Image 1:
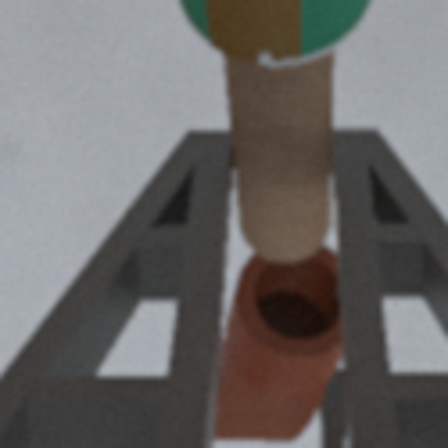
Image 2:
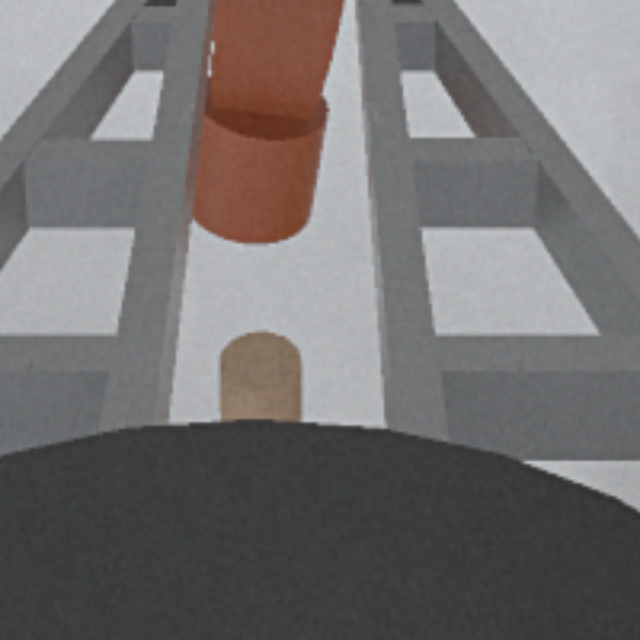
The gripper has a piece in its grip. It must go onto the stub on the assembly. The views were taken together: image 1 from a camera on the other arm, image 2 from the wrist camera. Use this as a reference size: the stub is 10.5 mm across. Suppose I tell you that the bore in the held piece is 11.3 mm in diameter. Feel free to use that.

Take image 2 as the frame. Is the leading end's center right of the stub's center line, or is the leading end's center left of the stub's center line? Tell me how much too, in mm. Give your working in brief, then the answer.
Leading end at [246, 203], stub at [260, 360]
Gap along the axis ≈ 22.9 mm
Pushed straight on, it lands at [249, 359]
Its miss has a component of 10.3 px left
Scale that way ≈ 7.94 px/mm
Offset = 10.3 / 7.94 = 1.3 mm
=> Left, 1.3 mm

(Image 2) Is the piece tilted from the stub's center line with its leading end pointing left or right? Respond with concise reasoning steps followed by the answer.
Leading end at [246, 203]
20 mm back along its center line: [269, 58]
If it were straight, that would be at [244, 56]
The difference has a component of 25.4 px right
At about 8.51 px/mm, that's 25.4 / 8.51 = 3.0 mm
Its rear end leans asin(3.0 / 20) = 9° that way, so its leading end points left
=> Left

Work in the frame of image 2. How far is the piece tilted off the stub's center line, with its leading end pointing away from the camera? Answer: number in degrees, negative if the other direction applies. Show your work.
If it were straight, the piece would be seen about 54° from end-on
It's seen about 54° from end-on
Its rear end leans 54 - 54 = 0°
=> 0

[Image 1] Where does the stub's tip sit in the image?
[285, 218]

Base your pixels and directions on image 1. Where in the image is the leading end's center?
[298, 296]

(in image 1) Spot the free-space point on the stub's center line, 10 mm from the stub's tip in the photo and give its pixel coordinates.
[286, 255]

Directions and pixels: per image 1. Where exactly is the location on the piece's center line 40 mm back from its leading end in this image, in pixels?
[260, 403]

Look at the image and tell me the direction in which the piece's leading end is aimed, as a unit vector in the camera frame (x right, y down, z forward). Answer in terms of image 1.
[0.13, -0.58, -0.80]

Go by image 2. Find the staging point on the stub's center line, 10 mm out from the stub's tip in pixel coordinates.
[259, 294]

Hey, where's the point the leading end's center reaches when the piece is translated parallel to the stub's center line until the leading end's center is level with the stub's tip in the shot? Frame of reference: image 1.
[296, 216]

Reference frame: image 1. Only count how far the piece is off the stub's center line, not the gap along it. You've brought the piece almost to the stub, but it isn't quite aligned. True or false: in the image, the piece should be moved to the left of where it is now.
True

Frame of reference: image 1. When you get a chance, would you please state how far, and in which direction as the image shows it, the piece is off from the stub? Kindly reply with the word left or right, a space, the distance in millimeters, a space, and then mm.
right 1.3 mm

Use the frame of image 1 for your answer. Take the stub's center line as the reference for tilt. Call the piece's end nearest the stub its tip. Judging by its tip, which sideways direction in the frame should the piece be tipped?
Left

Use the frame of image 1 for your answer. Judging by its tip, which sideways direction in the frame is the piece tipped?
Right
